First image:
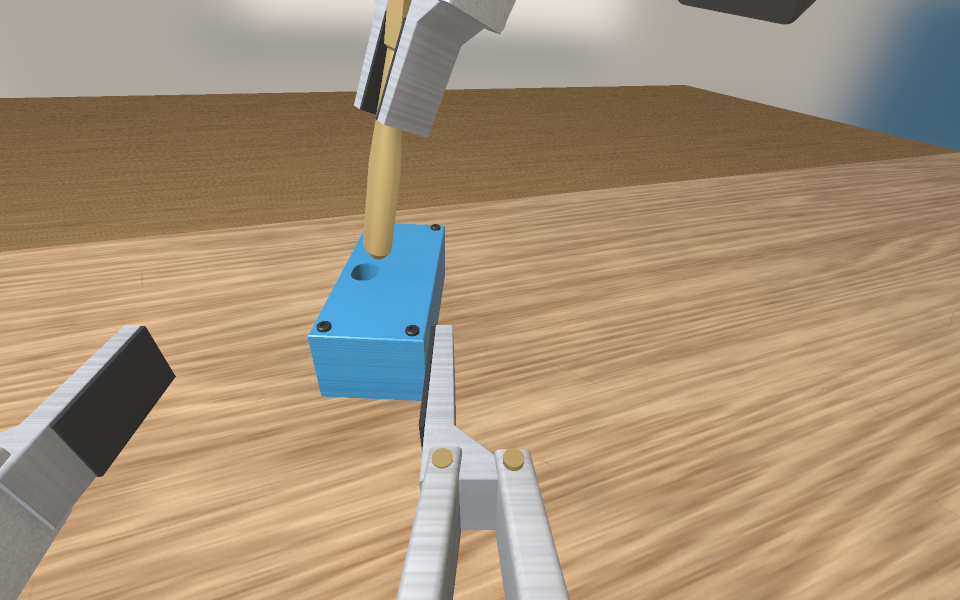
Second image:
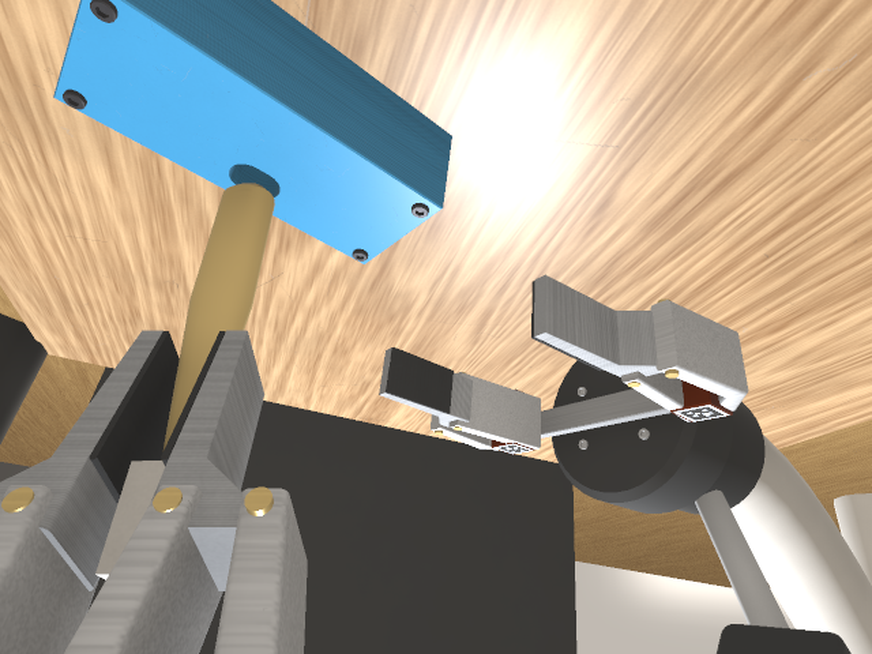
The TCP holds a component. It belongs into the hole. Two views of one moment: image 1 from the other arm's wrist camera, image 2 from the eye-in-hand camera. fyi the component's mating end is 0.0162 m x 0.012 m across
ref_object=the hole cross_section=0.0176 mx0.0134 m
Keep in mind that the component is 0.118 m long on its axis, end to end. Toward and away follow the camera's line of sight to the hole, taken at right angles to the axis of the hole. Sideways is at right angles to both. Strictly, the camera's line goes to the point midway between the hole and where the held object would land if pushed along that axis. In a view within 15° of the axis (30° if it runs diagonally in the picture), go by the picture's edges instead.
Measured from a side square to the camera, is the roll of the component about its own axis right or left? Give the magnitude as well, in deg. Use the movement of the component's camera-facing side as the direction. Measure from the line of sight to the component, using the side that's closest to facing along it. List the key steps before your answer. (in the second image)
Across its leading end, its midline runs from (235, 192) to (266, 191)
Square to the camera, that would run from (235, 187) to (266, 196)
So it's rolled about 25° left
=> 25 degrees left
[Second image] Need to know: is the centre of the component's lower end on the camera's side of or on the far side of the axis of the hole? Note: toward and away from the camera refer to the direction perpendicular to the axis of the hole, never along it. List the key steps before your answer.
The second image: leading end at (251, 192), hole at (254, 182)
The first image: leading end at (376, 254), hole at (365, 271)
Let g be the gap along the axis, d the offset away from the second image's camera, and s the offset to the right in the second image
s ≈ 0.0 mm
In the second image it looks 3.4 mm out along the axis: 0.78 g + 0.63 d = 3.4
In the first image it looks 6.6 mm across the axis (right is positive): -1.0 d - 0.08 s = 6.6
Solving: g = 9.7 mm, d = -6.6 mm
=> Camera's side
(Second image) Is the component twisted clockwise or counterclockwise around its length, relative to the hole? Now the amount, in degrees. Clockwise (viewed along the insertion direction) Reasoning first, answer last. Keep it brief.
Across its leading end, its midline runs from (235, 192) to (266, 191)
Matched to the hole, that would run from (236, 184) to (264, 199)
So it's rolled about 40° counterclockwise
=> 40 degrees counterclockwise
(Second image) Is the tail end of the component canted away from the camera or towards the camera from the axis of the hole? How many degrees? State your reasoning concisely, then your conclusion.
Leading end at (251, 192)
50 mm back along its center line: (218, 316)
If it were straight, that would be at (200, 327)
The difference has a component of 13.1 px towards the camera
At about 1.59 px/mm, that's 13.1 / 1.59 = 8.2 mm
Its tail end leans asin(8.2 / 50) = 9° that way, so its leading end points away from the camera
=> 9 degrees towards
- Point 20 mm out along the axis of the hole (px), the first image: (360, 236)
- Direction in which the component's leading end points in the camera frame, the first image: [-0.21, 0.78, 0.59]
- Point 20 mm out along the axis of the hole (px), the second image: (237, 227)
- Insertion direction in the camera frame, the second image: [0.11, -0.85, 0.52]
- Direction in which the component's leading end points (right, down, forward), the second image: [-0.03, -0.78, 0.62]
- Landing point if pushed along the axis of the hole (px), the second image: (259, 170)
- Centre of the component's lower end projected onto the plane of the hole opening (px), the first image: (378, 270)
